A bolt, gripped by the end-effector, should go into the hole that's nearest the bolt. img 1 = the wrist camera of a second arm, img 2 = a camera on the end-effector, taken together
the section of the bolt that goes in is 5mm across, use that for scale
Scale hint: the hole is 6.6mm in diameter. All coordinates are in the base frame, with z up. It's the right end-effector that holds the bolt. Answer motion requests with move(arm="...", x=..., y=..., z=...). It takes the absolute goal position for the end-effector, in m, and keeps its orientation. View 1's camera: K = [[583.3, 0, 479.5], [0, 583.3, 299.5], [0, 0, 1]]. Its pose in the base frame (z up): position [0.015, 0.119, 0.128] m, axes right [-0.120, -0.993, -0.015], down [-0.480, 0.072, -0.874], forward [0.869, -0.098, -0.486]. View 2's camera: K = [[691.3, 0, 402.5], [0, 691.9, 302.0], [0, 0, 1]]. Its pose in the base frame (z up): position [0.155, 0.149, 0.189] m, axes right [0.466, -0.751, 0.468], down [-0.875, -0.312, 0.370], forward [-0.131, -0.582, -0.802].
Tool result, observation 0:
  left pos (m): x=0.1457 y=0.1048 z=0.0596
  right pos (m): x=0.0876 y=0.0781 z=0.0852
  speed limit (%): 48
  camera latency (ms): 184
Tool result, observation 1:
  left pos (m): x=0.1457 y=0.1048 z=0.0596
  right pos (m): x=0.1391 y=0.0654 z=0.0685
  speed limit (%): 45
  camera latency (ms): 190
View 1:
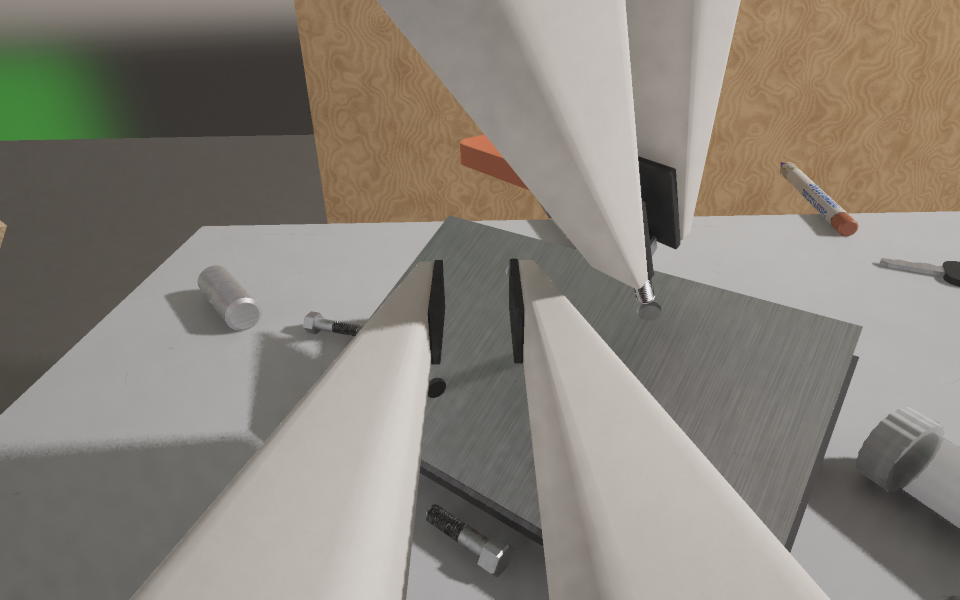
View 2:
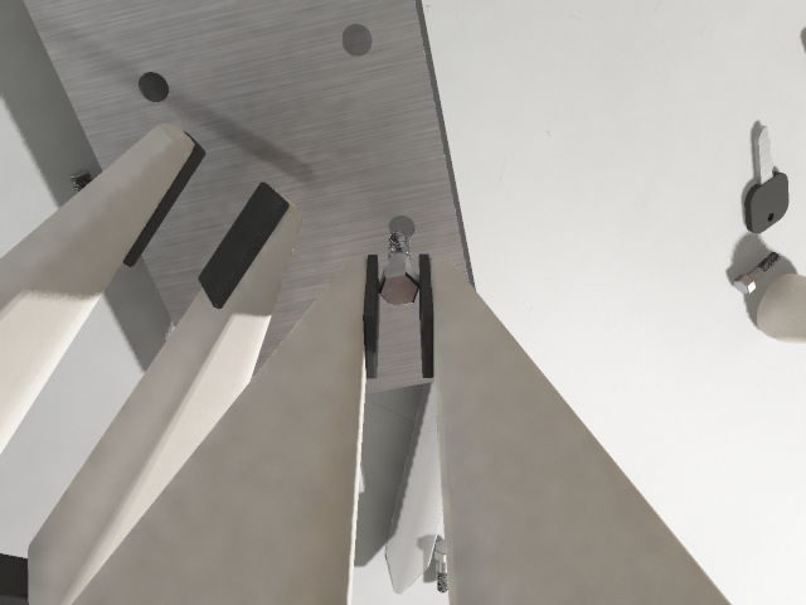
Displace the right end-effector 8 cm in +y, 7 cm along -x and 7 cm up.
move(arm="right", x=0.0691, y=0.1454, z=0.1385)
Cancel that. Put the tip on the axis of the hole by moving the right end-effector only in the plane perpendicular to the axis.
move(arm="right", x=0.1392, y=0.0649, z=0.0687)
